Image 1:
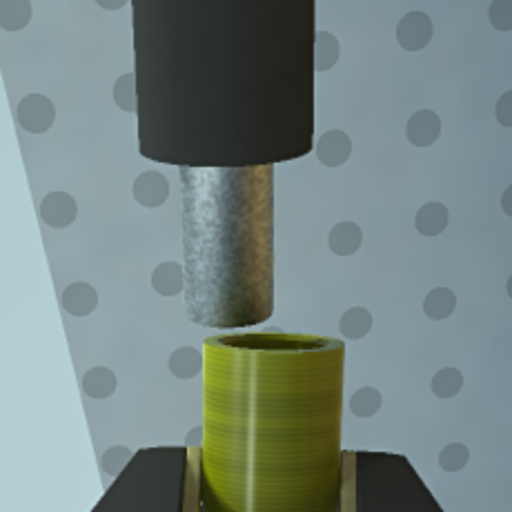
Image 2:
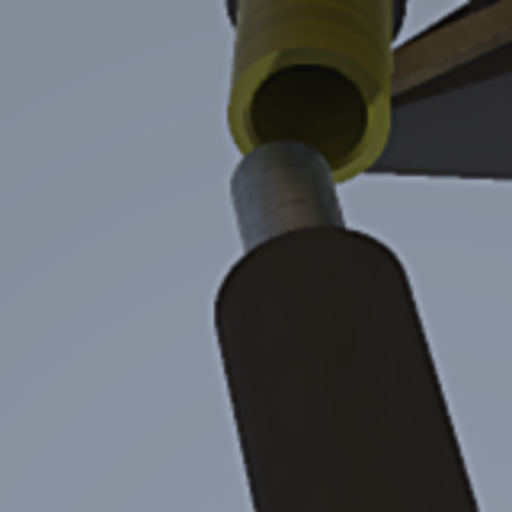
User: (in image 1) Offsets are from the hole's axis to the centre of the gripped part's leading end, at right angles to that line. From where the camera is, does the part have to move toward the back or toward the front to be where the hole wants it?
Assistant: front

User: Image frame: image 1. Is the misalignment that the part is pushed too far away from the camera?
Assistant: Yes

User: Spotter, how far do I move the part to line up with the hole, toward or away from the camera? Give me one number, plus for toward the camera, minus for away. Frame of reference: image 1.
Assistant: +3.0 mm

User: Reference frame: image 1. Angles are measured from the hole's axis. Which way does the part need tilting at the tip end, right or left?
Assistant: Left

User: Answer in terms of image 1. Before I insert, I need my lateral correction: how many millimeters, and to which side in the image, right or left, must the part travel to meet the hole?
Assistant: 4.9 mm, right

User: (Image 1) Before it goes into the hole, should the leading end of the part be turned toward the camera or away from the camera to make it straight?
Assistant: toward
